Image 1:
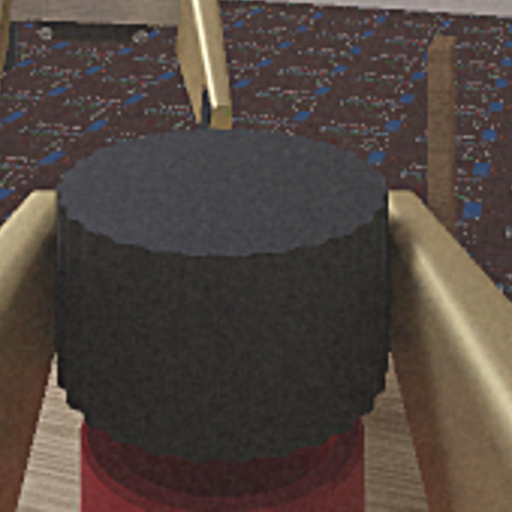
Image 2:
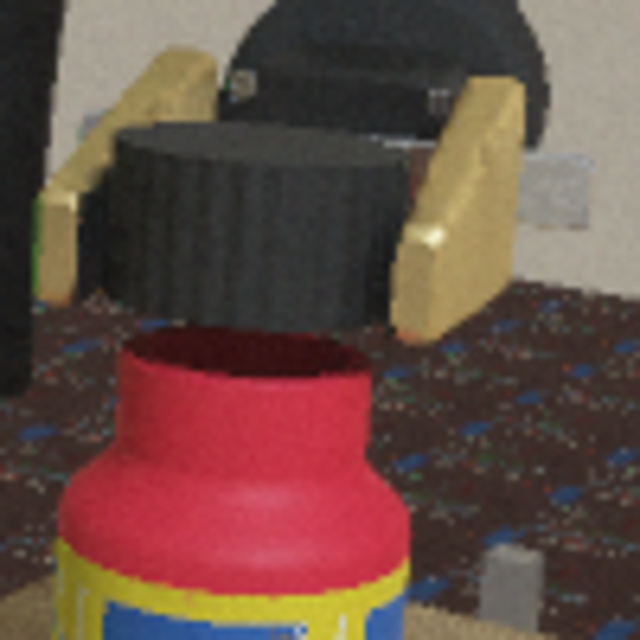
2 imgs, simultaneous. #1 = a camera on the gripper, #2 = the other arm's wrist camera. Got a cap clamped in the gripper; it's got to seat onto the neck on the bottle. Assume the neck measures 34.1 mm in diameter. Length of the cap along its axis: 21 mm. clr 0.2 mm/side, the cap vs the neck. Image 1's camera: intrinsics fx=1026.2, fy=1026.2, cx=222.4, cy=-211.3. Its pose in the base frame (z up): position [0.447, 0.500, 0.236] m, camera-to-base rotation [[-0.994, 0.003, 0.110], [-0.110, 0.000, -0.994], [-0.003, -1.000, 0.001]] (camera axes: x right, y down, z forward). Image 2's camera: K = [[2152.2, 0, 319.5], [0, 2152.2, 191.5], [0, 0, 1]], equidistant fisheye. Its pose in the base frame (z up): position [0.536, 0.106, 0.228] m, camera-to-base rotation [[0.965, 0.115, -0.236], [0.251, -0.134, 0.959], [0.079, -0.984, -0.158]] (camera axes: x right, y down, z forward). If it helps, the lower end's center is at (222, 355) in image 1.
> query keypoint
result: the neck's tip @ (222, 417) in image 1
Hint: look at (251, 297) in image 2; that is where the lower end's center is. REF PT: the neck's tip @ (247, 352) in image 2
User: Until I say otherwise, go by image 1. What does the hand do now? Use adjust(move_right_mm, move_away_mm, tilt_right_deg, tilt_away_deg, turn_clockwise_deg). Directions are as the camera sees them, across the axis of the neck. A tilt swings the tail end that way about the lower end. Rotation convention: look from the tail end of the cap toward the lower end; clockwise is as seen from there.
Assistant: adjust(0.0, 0.0, 0, 0, 0)
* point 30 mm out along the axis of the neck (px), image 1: (221, 169)
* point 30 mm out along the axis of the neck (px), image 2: (263, 131)
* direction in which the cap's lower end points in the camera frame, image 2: [-0.08, 0.98, 0.16]
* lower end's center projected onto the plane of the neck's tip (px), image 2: (247, 352)
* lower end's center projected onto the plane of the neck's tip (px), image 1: (222, 417)
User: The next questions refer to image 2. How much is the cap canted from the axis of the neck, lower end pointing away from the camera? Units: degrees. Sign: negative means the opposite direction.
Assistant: -0.1
